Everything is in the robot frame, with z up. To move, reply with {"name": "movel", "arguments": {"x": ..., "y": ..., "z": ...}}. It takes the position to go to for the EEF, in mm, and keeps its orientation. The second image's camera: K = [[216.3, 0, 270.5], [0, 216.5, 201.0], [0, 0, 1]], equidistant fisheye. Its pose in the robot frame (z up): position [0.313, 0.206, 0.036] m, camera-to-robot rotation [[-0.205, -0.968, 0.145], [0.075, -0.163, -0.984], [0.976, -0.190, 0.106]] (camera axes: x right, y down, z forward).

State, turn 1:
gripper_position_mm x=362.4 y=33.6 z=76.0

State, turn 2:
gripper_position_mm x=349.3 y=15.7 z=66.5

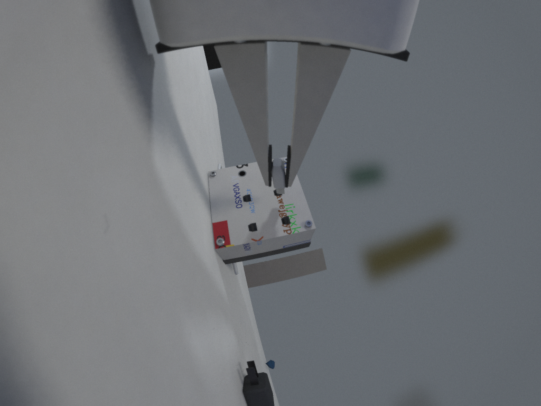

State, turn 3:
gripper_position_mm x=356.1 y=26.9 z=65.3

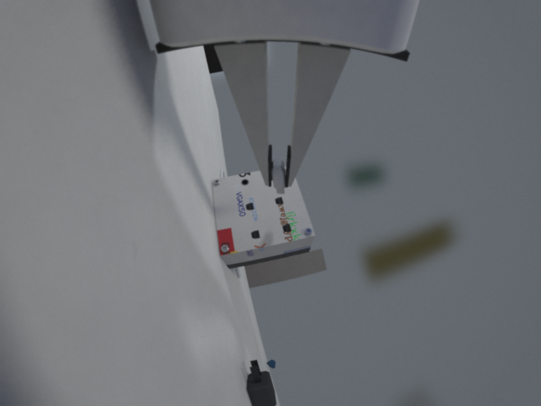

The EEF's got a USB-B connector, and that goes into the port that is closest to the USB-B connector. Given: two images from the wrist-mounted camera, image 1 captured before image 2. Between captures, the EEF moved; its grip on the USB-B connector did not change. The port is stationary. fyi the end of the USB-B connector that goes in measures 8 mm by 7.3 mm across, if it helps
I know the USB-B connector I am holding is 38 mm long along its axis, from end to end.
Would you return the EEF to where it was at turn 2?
{"name": "movel", "arguments": {"x": 349.3, "y": 15.7, "z": 66.5}}
